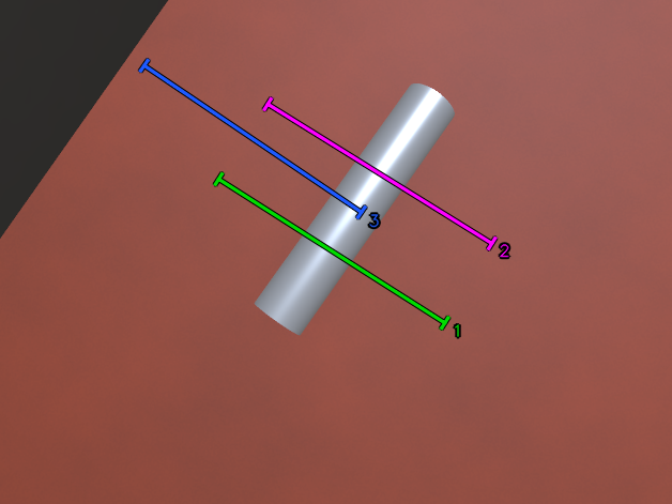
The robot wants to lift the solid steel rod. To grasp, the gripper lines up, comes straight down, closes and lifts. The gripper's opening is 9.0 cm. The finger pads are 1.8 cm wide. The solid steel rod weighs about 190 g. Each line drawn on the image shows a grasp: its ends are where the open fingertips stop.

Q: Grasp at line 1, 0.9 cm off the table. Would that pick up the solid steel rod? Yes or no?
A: Yes
